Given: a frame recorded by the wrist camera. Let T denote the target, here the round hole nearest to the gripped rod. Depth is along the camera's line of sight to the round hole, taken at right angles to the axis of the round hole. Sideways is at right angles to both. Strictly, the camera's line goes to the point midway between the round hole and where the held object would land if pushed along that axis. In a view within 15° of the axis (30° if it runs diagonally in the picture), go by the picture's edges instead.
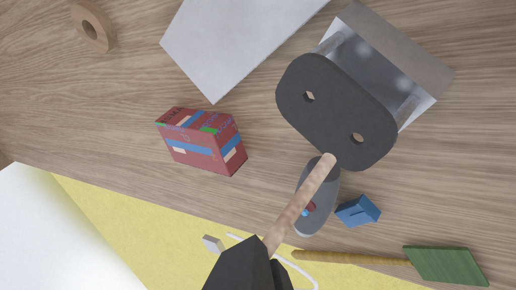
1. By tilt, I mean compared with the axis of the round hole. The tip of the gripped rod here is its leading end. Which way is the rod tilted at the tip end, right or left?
Left

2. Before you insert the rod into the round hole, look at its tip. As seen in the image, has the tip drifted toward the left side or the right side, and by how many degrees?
The left side, 6 degrees

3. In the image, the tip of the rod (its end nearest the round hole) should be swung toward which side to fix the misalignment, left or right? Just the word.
right

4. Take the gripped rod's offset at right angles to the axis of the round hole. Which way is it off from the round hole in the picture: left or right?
Left

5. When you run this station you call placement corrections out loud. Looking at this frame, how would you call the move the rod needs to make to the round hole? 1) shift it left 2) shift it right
2

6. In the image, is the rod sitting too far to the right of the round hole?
No

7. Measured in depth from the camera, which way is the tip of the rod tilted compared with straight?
Toward the camera

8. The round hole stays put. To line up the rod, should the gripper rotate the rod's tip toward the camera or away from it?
Rotate the tip 7° away from the camera.

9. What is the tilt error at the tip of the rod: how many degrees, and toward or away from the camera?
7° toward the camera

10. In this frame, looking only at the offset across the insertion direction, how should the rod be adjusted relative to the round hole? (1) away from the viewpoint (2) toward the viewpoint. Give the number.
2

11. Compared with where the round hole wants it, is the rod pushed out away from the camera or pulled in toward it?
Pushed out
